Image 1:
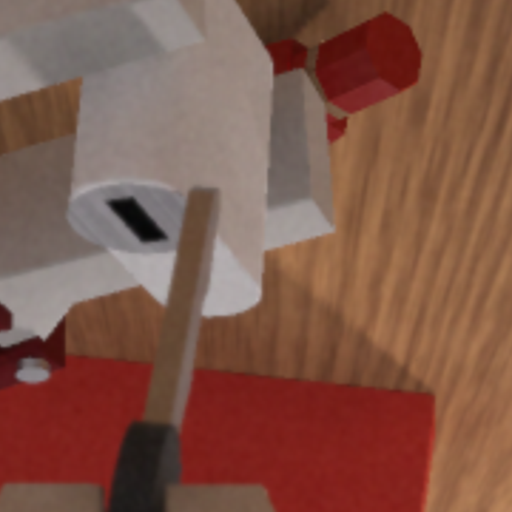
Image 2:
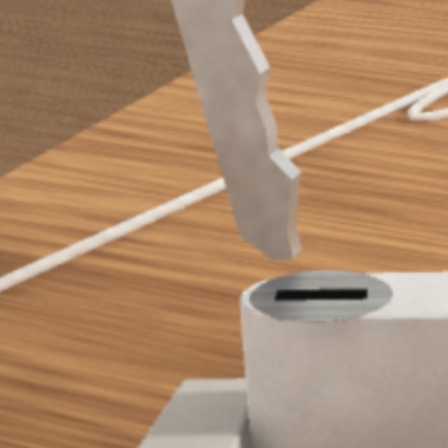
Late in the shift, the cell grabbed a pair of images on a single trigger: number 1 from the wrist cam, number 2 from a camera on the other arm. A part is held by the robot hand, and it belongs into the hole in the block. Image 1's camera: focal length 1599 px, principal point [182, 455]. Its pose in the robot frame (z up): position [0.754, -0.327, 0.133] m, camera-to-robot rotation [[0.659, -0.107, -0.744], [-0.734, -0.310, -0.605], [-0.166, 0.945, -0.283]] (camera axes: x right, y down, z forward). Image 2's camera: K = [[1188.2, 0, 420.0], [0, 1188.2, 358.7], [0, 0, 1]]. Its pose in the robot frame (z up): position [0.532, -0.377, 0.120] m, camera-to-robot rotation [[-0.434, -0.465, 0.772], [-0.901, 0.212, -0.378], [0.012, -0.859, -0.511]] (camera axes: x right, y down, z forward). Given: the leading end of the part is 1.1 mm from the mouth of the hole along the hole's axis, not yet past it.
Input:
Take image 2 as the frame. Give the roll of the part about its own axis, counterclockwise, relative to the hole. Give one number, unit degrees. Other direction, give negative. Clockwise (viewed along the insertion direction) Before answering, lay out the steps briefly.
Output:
Across its tip, its midline runs from [276, 255] to [297, 253]
Matched to the hole, that would run from [275, 257] to [298, 252]
So it's rolled about 19° clockwise
Final answer: -19
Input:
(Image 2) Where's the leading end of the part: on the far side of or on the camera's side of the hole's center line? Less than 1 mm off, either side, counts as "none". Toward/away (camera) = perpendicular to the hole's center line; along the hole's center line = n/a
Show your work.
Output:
Image 2: tip at [287, 254], hole at [321, 295]
Image 1: tip at [208, 196], hole at [137, 220]
Let g be the gap along the axis, d the offset away from image 2's camera, and s the offset to the right in image 2
s ≈ -3.3 mm
In image 2 it looks 4.5 mm out along the axis: 0.94 g + 0.35 d + 0.01 s = 4.5
In image 1 it looks 6.6 mm across the axis (right is positive): 0.85 d + 0.53 s = 6.6
Solving: g = 1.2 mm, d = 9.8 mm
Final answer: Far side
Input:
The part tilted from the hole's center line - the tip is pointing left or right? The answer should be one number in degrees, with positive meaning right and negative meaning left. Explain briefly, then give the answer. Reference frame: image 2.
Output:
Tip at [287, 254]
20 mm back along its center line: [236, 72]
If it were straight, that would be at [275, 66]
The difference has a component of 39.6 px left
At about 9.98 px/mm, that's 39.6 / 9.98 = 4.0 mm
Its rear end leans asin(4.0 / 20) = 12° that way, so its tip points right
Final answer: 12
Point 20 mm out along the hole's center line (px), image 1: [122, 401]
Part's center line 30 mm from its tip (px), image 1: [157, 458]
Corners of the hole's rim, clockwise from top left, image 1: [103, 200], [132, 195], [170, 238], [142, 243]
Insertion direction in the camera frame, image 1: [0.07, -0.94, 0.35]
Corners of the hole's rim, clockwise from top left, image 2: [276, 290], [367, 288], [367, 299], [273, 301]
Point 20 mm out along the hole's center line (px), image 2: [312, 96]
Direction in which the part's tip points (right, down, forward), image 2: [0.21, 0.89, 0.41]
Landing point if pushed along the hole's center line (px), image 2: [287, 264]
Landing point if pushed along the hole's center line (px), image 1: [208, 186]
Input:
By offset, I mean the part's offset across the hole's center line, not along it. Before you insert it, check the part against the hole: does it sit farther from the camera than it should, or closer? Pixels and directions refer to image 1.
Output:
Closer
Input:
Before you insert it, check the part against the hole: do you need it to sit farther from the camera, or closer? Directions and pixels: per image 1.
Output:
Farther
